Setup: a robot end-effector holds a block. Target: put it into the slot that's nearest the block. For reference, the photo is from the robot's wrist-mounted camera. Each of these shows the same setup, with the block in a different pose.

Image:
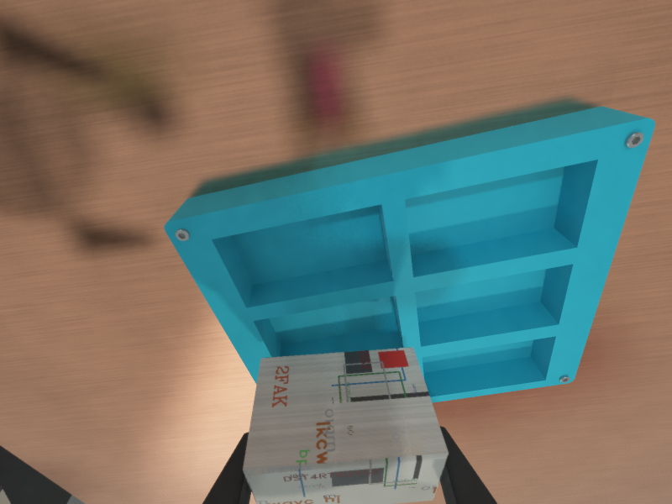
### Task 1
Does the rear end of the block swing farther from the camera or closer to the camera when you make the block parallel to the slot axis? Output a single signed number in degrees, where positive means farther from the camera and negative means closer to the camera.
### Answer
0.8
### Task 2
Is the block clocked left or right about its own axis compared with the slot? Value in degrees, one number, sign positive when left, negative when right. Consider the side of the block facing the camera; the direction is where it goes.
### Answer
-10.5
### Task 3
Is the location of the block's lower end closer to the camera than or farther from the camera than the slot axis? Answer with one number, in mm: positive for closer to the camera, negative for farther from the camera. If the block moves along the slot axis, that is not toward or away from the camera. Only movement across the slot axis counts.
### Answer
-1

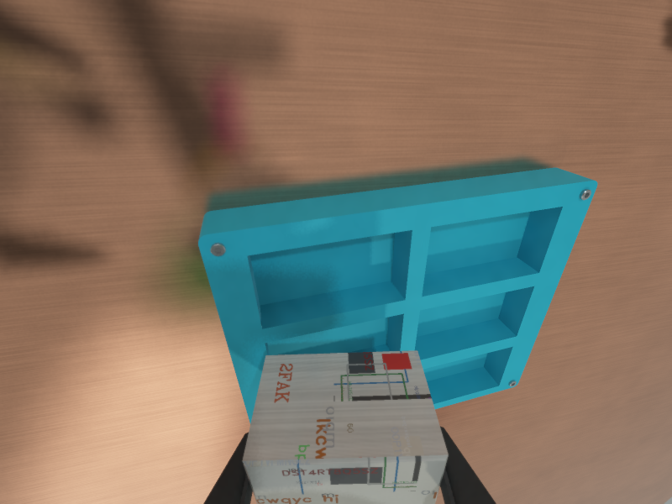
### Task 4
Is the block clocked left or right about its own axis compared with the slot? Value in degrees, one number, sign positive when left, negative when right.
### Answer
0.0
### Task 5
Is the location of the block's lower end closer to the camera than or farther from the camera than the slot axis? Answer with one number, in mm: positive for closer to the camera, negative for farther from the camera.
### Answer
6

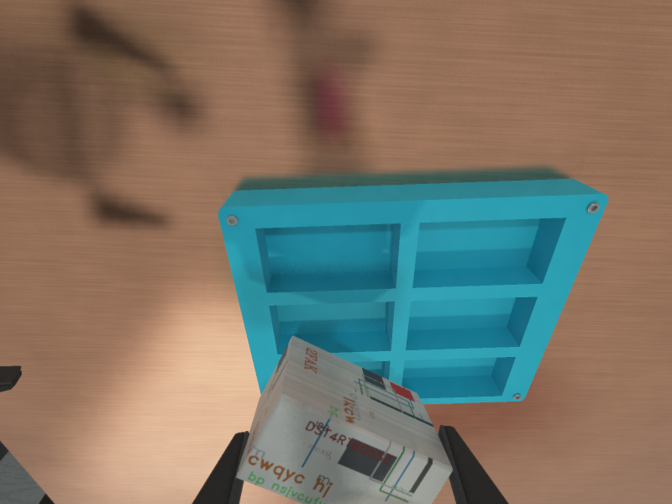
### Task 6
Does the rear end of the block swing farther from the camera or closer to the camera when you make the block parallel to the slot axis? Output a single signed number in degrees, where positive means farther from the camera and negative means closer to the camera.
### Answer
20.7
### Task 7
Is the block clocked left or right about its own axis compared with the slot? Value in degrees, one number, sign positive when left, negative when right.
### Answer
-30.2
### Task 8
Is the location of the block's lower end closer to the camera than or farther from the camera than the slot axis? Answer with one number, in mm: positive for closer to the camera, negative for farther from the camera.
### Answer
1

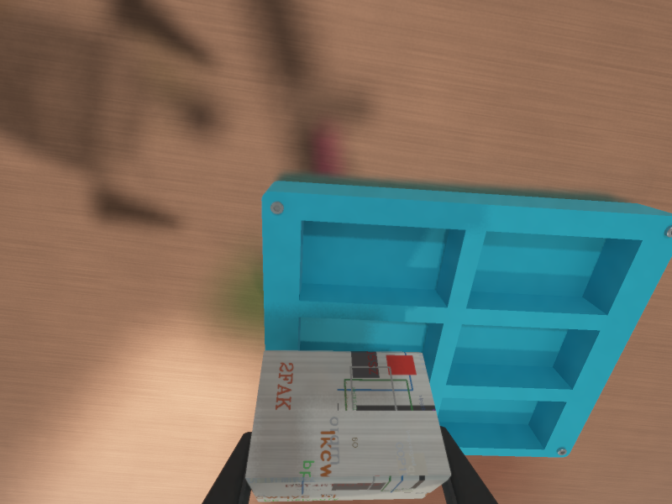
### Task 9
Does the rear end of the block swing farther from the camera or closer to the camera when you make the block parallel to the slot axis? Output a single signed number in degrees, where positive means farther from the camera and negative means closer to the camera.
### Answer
-20.9
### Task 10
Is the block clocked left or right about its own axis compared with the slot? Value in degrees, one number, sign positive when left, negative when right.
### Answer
0.2
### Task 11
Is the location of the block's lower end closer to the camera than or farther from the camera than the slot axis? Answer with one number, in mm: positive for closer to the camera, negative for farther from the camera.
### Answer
6

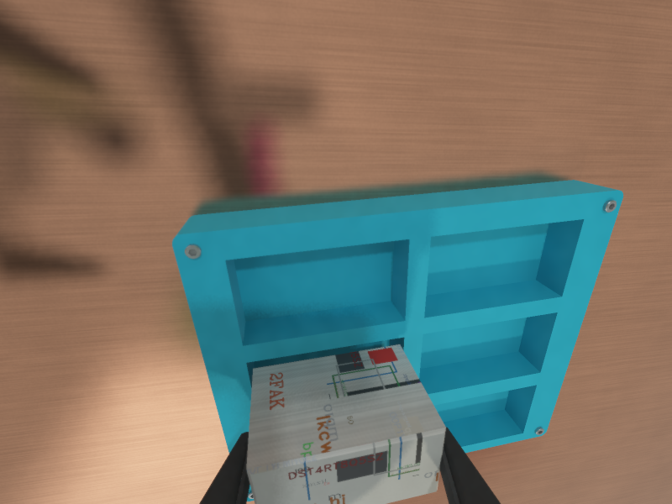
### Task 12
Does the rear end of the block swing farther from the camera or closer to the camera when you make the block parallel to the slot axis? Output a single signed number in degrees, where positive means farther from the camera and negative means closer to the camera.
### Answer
0.1
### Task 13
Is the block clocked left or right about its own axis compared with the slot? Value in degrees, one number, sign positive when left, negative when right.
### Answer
0.0
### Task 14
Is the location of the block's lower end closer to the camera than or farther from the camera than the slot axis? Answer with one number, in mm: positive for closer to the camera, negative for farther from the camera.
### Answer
0

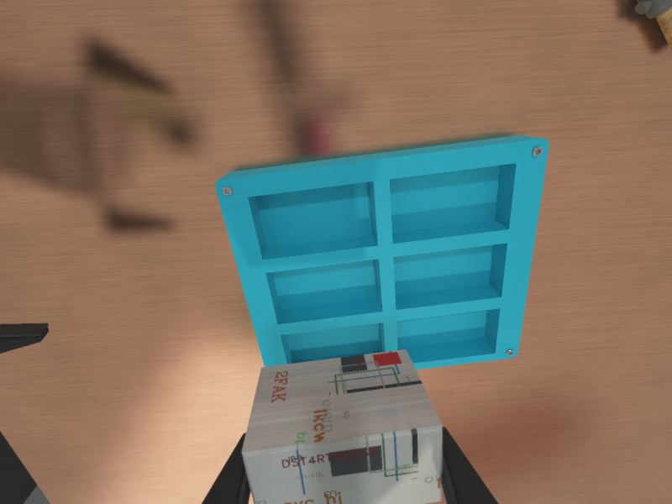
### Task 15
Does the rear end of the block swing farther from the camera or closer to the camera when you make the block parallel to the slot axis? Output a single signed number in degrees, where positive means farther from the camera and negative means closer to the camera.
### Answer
7.1
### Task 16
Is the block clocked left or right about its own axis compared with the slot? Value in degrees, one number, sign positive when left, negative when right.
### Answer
-1.7
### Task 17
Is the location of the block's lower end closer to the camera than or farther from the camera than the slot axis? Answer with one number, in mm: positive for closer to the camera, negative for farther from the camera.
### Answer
-9

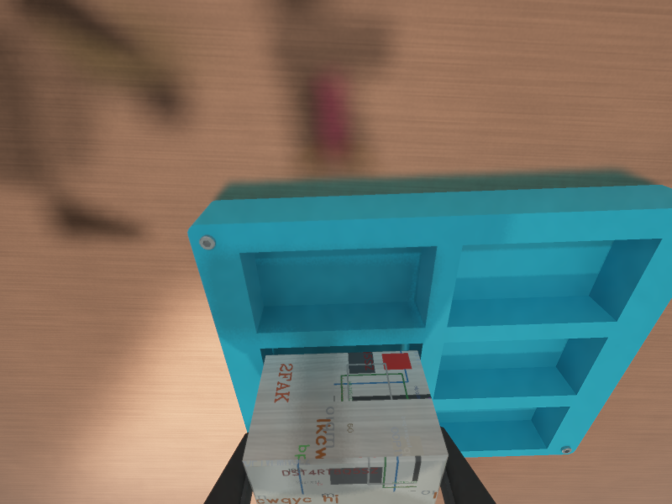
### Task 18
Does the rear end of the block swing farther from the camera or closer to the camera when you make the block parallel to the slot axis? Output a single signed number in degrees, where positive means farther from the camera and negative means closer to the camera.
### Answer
0.0
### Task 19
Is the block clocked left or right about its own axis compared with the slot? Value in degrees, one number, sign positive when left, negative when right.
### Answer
0.0
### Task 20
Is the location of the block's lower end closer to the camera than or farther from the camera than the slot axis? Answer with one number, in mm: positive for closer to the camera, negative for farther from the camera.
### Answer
0
